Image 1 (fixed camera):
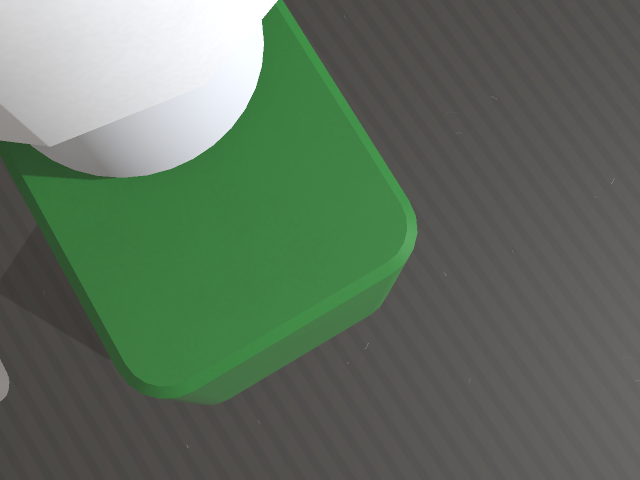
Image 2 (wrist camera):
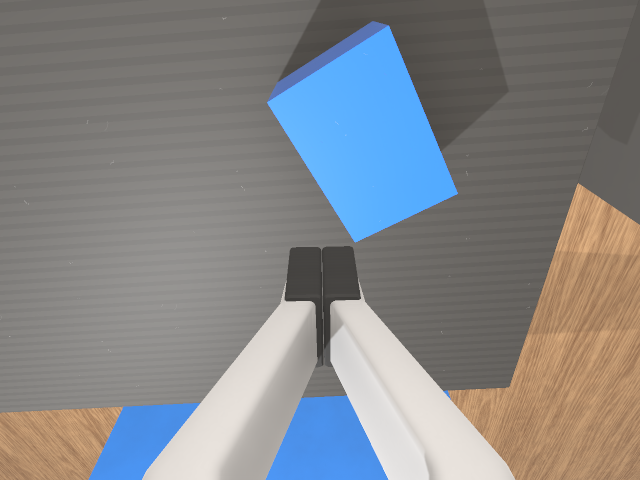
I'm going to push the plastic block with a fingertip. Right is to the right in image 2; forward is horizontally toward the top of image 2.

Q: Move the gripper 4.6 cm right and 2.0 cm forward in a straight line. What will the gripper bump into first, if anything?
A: Nothing
